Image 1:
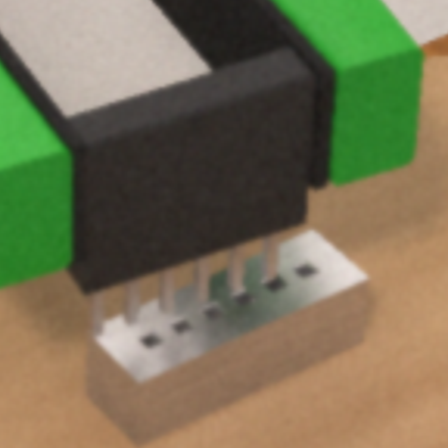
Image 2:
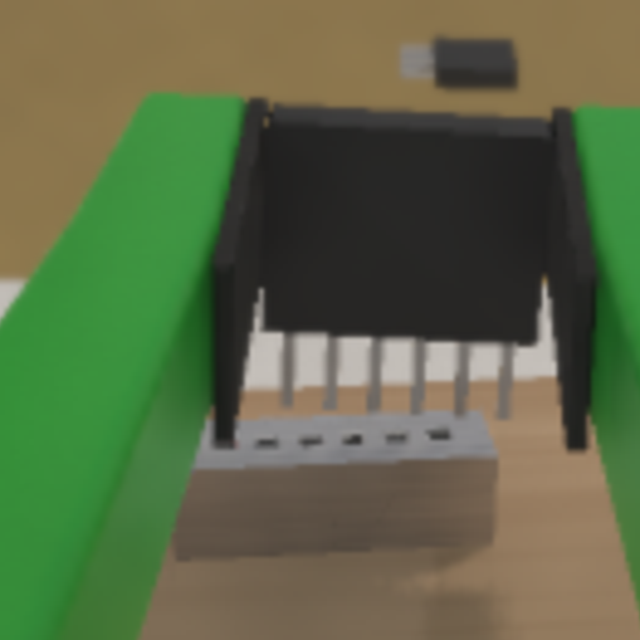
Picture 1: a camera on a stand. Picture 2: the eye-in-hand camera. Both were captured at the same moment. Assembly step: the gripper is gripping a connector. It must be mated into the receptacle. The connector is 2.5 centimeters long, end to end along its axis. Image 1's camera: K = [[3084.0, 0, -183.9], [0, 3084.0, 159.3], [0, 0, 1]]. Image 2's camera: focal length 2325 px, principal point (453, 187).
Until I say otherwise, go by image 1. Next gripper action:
Tilt the connector's back end 3° away from the viewer, pivoting on its leading end. Twist it 9° anticlockwise, as seen from its back end. Move the connector 4.1 mm to the right and 2.9 mm away from the viewer. Then push it straight in.
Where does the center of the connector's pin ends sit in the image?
(183, 303)
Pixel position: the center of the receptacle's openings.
(228, 303)
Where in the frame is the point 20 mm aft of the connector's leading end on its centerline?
(188, 137)
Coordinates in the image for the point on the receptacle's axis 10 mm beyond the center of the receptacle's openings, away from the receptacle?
(232, 220)
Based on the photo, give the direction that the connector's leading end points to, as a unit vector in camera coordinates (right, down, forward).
[0.06, 0.75, 0.66]
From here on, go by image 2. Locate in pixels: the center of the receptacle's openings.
(332, 439)
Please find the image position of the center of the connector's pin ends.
(394, 411)
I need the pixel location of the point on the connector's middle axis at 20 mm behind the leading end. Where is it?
(408, 177)
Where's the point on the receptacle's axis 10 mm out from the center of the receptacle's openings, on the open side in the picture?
(333, 326)
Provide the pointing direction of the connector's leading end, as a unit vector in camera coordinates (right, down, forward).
[-0.06, 0.94, 0.32]
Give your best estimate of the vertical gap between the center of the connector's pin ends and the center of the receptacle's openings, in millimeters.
2.4 mm
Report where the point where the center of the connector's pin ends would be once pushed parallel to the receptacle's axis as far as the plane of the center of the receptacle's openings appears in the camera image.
(394, 437)
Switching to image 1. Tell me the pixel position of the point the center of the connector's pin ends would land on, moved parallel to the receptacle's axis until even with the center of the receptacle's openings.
(182, 323)
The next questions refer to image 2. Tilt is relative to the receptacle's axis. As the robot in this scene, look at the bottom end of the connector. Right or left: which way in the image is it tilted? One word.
left
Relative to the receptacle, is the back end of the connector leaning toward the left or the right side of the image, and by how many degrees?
Toward the right side, 2 degrees
